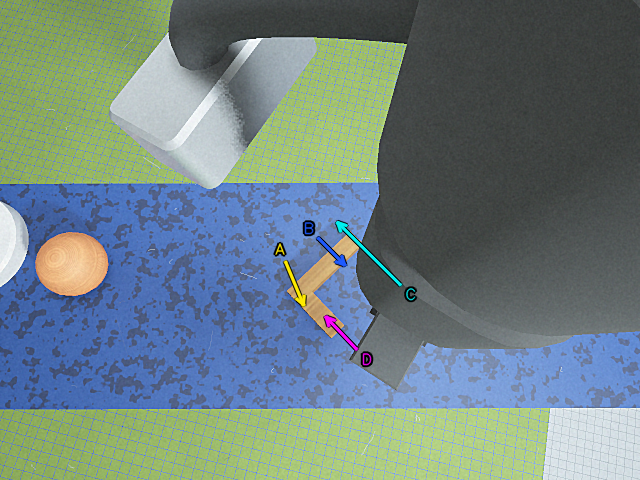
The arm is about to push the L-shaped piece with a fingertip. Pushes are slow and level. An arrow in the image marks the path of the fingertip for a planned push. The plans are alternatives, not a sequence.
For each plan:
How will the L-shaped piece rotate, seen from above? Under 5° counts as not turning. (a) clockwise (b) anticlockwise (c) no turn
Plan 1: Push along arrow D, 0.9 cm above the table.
a
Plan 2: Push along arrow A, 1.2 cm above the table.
b
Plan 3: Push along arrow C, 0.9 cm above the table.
b
